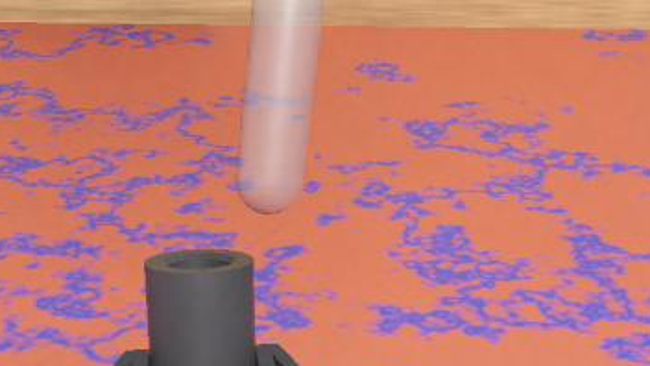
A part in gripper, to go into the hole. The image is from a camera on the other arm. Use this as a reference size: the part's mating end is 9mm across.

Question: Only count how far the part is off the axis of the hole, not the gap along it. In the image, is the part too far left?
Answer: No
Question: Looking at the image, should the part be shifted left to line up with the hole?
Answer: Yes
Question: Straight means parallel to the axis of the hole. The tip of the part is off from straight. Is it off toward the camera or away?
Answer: toward
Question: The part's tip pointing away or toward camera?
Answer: toward
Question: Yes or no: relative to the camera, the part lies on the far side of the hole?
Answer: No
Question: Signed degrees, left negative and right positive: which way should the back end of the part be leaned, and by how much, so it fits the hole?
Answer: -7°
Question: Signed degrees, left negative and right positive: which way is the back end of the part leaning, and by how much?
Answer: +7°
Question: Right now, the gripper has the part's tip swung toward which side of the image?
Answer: Left
